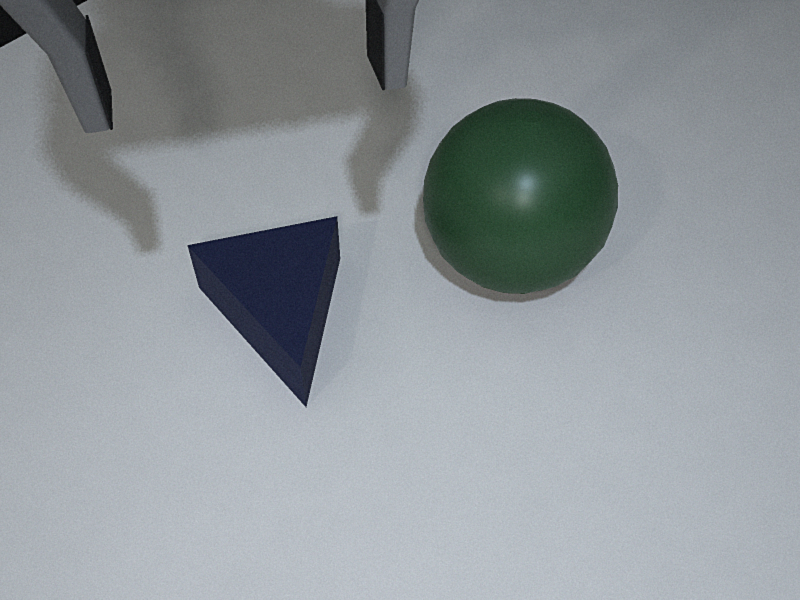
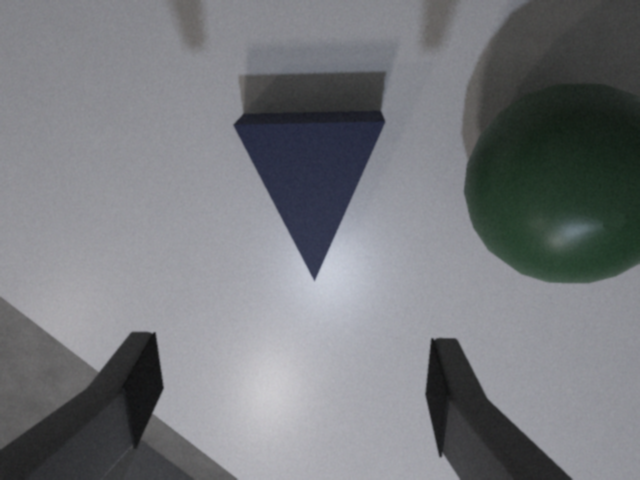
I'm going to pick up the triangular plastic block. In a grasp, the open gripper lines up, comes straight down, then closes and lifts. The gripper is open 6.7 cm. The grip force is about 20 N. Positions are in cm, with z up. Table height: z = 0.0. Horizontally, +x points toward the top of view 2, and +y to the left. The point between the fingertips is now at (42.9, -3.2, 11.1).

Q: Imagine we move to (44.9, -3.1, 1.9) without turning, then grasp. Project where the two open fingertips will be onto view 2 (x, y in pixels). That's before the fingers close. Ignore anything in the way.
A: (225, 178) and (395, 180)

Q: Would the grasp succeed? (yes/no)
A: yes
